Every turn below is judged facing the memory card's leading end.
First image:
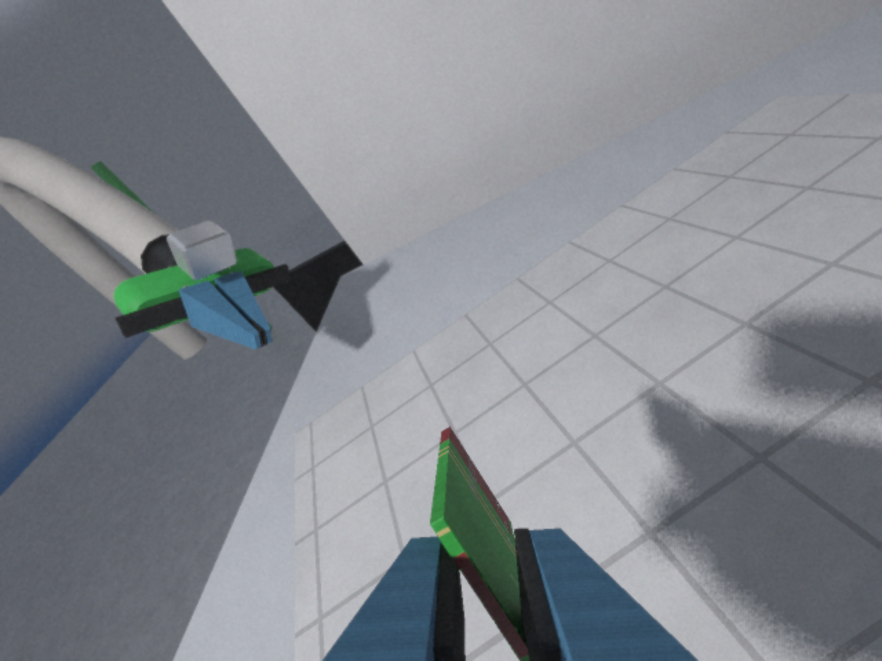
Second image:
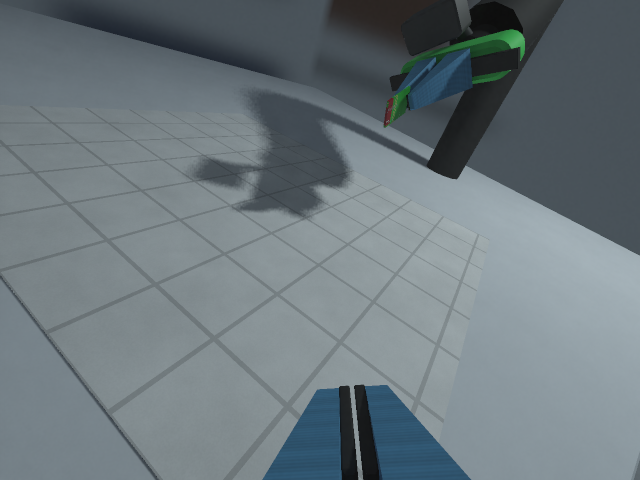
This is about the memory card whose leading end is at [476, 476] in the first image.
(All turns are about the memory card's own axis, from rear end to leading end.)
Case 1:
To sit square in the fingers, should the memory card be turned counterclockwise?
Yes
